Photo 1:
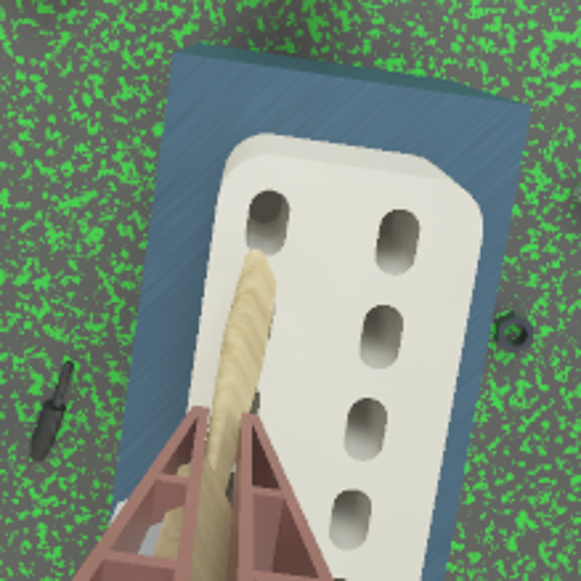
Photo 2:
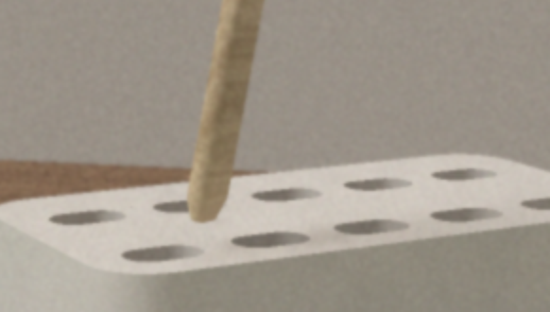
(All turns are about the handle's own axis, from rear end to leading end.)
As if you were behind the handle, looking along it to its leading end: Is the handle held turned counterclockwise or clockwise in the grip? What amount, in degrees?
counterclockwise, 32°
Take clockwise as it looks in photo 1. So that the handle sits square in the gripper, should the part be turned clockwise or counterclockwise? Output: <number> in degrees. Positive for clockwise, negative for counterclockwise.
32
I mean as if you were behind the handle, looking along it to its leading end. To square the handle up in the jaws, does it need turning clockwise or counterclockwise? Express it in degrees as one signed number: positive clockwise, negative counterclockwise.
32
